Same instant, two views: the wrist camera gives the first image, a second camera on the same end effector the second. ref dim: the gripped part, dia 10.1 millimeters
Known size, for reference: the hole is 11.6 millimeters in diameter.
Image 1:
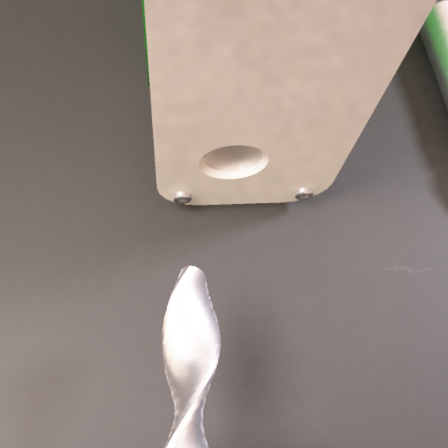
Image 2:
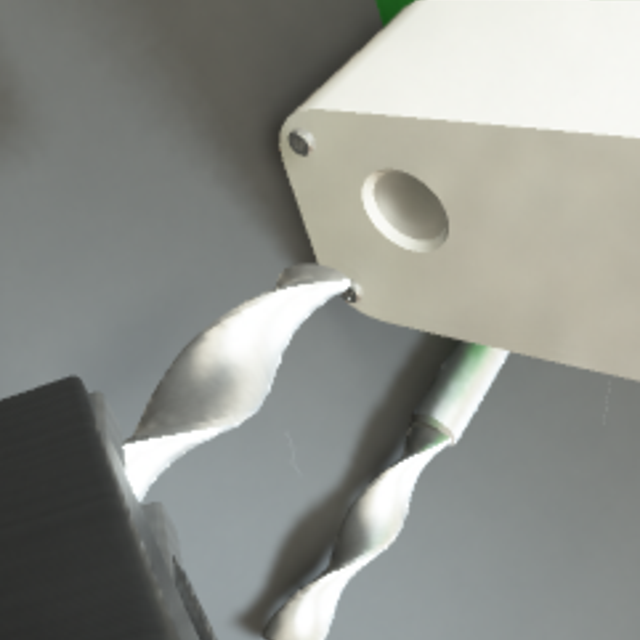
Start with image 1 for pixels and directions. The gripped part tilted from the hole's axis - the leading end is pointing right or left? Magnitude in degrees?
4° right

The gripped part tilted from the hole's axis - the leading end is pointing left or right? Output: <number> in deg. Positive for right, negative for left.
4
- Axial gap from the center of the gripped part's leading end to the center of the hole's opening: 25.2 mm
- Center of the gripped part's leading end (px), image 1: [193, 277]

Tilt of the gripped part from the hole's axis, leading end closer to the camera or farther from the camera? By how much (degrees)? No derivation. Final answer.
5° farther

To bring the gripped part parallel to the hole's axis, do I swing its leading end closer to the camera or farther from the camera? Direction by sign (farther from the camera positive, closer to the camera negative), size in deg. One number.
-5

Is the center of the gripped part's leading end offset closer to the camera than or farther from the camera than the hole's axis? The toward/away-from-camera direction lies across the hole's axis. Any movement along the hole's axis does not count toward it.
Closer
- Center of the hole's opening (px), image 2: [404, 211]
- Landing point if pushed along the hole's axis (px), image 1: [187, 150]
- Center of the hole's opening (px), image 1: [233, 163]
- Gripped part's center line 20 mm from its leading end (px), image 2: [210, 389]
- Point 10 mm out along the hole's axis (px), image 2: [366, 256]
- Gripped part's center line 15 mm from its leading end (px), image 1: [190, 359]
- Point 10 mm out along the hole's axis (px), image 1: [236, 209]
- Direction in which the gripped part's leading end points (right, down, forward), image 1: [0.03, -0.93, 0.37]
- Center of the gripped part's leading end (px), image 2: [313, 280]
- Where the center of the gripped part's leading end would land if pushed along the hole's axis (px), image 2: [423, 158]

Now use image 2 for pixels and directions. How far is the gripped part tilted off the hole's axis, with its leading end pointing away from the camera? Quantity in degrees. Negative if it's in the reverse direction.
7

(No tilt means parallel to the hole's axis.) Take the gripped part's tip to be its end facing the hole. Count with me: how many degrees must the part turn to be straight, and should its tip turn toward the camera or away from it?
7 degrees, toward the camera.
